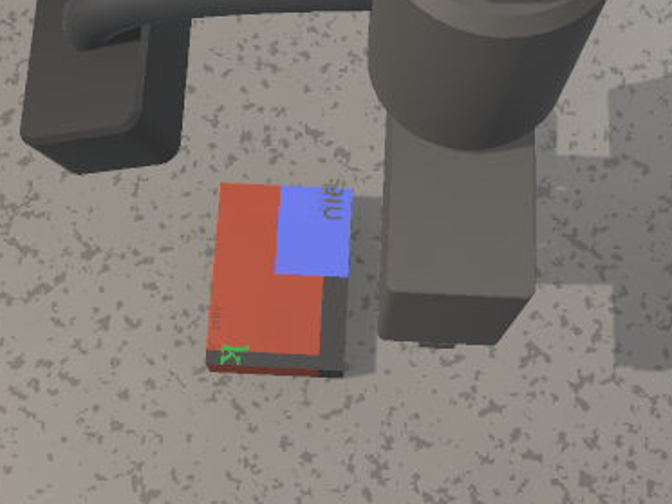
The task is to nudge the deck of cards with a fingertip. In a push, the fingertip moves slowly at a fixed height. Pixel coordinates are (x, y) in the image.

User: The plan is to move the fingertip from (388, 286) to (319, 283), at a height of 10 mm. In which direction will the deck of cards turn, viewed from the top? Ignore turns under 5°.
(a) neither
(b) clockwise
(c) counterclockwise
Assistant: a
